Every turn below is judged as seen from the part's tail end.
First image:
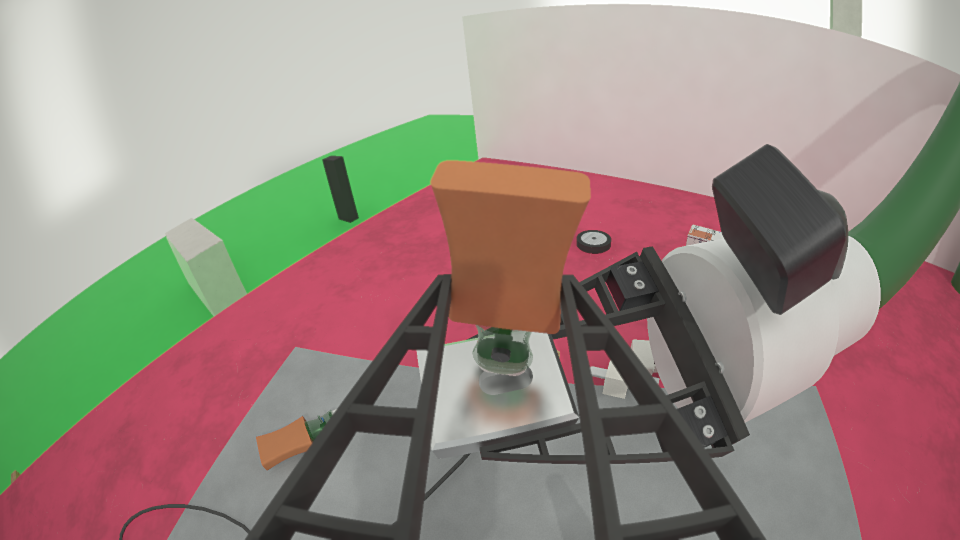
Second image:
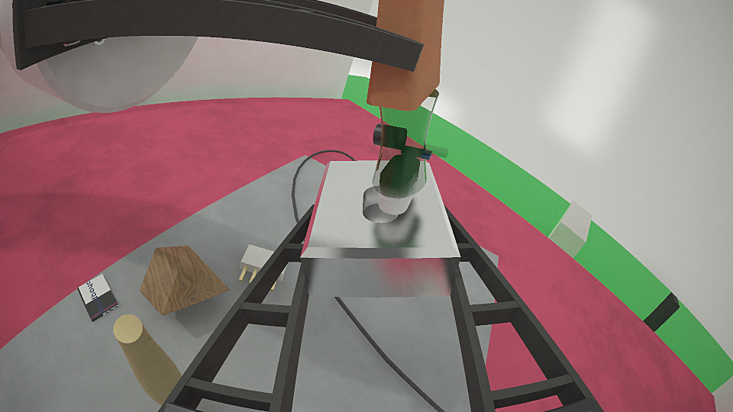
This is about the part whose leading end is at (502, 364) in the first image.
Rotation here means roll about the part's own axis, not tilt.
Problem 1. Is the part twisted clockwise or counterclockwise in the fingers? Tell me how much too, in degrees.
8° clockwise
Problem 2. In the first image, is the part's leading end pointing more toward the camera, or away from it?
away
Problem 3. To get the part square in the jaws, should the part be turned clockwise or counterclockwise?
counterclockwise
